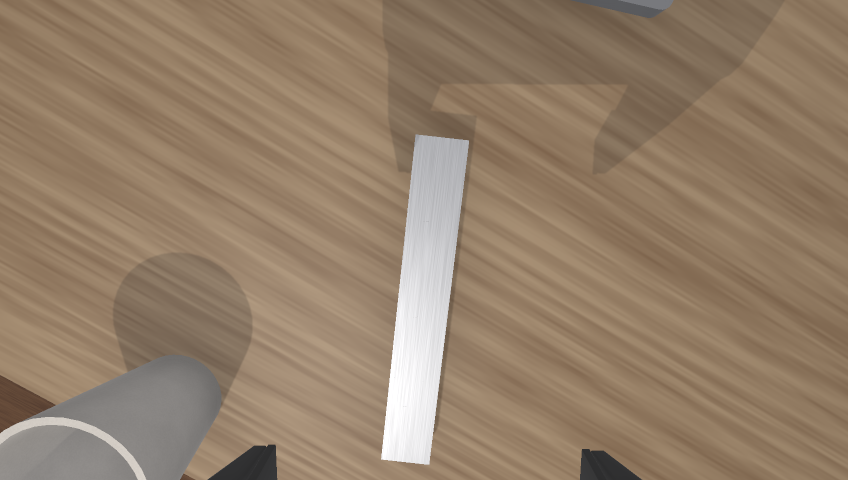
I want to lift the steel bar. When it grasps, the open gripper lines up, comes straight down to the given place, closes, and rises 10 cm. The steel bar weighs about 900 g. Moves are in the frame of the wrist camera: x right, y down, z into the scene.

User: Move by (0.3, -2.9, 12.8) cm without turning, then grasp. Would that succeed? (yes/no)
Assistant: yes

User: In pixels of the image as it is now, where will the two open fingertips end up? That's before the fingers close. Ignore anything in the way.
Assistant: (355, 305) and (509, 306)

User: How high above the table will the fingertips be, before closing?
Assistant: 1.5 cm

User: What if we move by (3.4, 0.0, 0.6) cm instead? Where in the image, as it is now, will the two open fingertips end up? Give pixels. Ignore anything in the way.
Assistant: (398, 460) and (689, 464)

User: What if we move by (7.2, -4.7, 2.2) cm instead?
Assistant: (514, 297) and (774, 299)

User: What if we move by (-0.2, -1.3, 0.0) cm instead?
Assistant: (268, 424) and (570, 428)

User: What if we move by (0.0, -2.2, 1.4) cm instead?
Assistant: (291, 376) and (564, 380)
